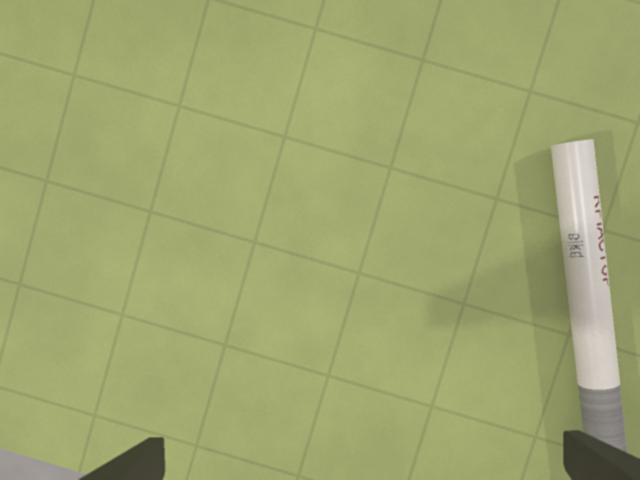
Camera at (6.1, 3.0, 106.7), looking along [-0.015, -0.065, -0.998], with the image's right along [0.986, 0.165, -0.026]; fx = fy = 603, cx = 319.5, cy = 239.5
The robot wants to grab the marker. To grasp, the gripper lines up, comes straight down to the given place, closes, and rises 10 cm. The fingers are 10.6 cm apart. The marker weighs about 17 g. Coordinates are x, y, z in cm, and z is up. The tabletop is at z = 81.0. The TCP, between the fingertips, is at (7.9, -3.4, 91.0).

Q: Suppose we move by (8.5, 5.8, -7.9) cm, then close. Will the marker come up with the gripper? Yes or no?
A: No

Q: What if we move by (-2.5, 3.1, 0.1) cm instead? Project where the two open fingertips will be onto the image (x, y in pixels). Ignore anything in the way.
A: (87, 327) and (490, 319)
